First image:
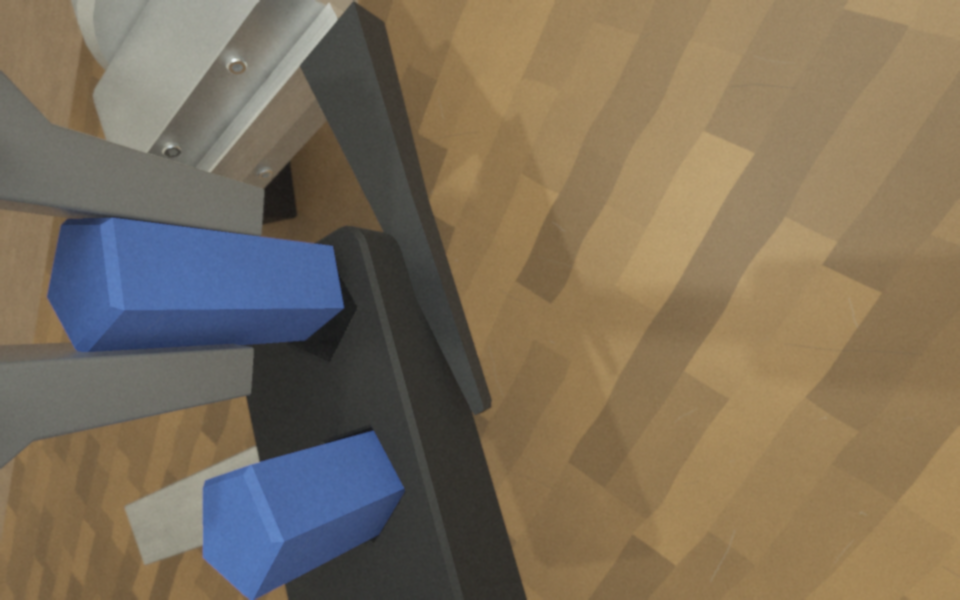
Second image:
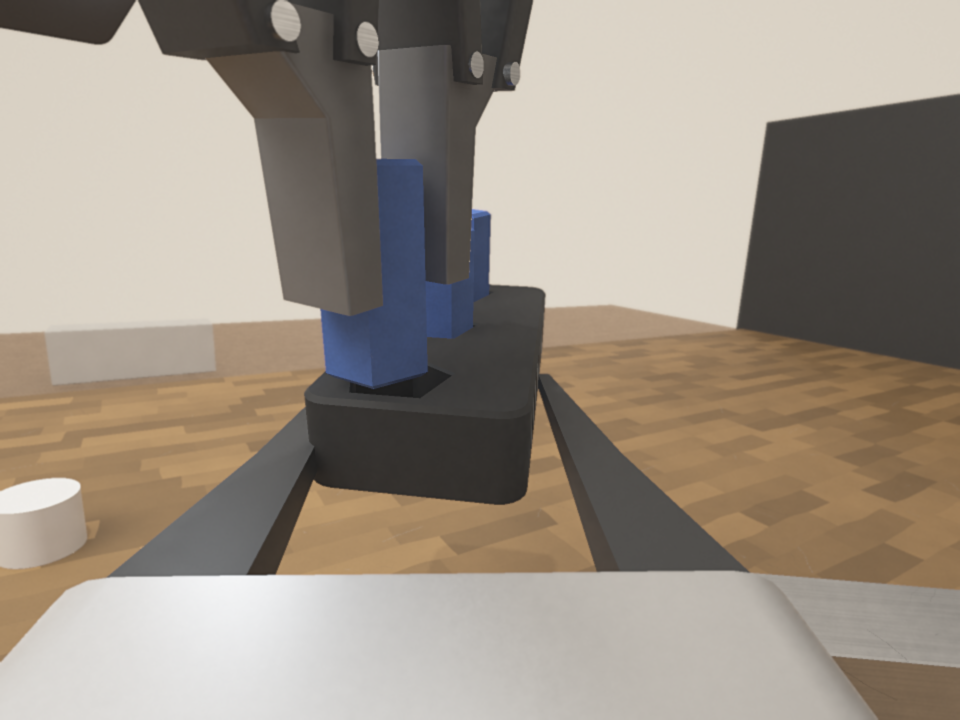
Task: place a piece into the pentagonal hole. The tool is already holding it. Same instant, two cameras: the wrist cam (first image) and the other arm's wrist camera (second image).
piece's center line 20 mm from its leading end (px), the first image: (229, 285)
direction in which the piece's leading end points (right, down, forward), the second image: [-0.01, 0.94, 0.34]
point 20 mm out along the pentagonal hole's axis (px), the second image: (395, 291)
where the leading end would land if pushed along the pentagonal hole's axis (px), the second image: (379, 381)
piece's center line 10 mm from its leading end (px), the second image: (376, 328)
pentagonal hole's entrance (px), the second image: (398, 376)
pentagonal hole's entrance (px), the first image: (314, 309)
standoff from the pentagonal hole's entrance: 2.4 mm
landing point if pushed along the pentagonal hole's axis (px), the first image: (320, 288)
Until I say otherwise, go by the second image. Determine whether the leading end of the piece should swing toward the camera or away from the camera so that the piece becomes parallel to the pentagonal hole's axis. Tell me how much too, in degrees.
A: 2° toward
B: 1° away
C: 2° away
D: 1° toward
C
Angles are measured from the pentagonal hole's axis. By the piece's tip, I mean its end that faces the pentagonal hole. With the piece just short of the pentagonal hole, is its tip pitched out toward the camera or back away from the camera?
Out toward the camera
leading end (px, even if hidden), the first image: (311, 288)
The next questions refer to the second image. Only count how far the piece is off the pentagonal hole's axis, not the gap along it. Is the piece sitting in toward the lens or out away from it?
in
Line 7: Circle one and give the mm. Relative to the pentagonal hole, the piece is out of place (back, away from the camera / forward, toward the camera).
Forward, toward the camera, 2.6 mm
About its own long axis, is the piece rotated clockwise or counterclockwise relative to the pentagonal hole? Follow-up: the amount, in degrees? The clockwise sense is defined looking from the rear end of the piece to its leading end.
25° clockwise
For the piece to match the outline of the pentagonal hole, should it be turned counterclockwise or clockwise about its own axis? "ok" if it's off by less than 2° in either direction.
counterclockwise
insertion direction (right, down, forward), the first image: [0.51, 0.02, 0.86]
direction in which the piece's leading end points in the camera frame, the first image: [0.50, 0.01, 0.87]
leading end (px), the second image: (379, 371)
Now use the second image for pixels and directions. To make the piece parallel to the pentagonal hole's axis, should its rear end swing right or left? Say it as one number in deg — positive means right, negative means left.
0
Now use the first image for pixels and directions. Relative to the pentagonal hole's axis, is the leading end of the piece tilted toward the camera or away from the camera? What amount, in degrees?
1° away
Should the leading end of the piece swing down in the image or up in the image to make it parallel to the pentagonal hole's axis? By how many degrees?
1° down
